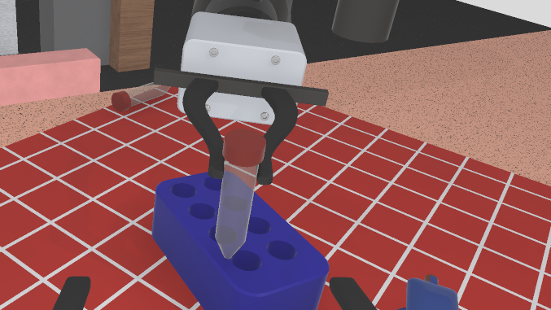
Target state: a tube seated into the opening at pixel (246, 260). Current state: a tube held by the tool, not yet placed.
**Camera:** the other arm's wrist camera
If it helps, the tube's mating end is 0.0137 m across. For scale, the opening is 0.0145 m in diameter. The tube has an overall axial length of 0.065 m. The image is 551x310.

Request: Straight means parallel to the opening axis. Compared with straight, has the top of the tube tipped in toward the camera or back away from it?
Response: It has tipped 6 degrees in toward the camera.

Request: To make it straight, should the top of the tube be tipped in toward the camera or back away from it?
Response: It should be tipped 6 degrees back away from the camera.

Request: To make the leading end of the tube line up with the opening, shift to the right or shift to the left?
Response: right

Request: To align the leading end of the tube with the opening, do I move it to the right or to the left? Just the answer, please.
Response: right

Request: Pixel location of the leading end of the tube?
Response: (227, 256)

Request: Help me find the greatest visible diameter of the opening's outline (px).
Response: 31 px

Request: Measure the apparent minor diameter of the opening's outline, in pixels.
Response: 20 px

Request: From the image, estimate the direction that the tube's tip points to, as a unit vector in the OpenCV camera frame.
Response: [-0.05, 0.81, 0.58]

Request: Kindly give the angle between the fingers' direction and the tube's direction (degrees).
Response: 96°

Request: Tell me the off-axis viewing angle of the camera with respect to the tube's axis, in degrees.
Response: 45°

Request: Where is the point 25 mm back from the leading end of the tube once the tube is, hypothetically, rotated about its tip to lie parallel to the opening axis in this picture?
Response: (235, 212)

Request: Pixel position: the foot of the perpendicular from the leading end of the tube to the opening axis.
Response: (246, 257)

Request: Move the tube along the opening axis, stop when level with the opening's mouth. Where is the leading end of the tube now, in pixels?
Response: (227, 258)

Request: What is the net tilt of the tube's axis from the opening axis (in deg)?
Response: 6°
